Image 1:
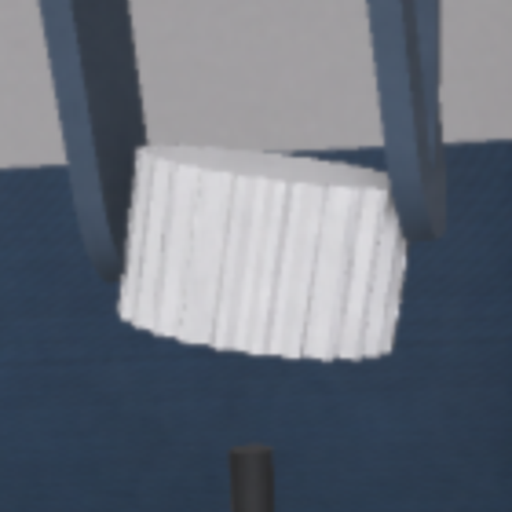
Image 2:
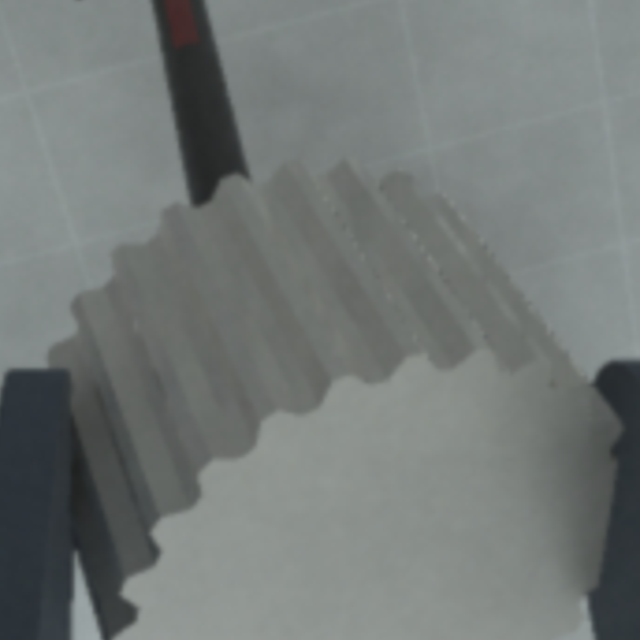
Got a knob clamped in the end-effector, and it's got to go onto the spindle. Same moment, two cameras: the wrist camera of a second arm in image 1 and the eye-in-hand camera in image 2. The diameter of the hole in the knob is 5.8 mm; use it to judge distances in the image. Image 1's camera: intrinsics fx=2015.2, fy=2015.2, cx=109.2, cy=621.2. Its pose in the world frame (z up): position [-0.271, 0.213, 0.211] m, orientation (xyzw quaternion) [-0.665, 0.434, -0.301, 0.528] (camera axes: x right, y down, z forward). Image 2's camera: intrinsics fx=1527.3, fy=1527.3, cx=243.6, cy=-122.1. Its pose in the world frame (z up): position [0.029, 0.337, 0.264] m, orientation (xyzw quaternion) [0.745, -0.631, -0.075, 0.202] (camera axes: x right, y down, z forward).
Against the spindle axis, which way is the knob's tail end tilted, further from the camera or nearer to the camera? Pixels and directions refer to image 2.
further

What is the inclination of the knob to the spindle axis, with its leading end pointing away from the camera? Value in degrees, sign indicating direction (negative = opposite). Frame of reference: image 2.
-3

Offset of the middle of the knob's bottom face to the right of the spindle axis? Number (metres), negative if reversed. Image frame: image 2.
0.0012

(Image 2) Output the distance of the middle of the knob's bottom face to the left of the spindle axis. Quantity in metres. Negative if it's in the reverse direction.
-0.0012
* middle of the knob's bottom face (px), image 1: (255, 328)
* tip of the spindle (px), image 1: (250, 449)
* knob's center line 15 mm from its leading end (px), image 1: (272, 205)
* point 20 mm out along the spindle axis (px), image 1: (244, 287)
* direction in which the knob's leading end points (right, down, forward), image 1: [-0.11, 0.94, 0.32]
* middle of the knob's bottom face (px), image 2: (275, 361)
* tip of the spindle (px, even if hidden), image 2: (231, 242)
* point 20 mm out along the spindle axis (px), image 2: (272, 423)
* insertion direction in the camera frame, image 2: [-0.14, -0.40, 0.91]
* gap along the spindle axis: 0.0148 m
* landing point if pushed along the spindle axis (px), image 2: (245, 234)
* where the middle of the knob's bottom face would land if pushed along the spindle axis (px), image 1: (260, 447)
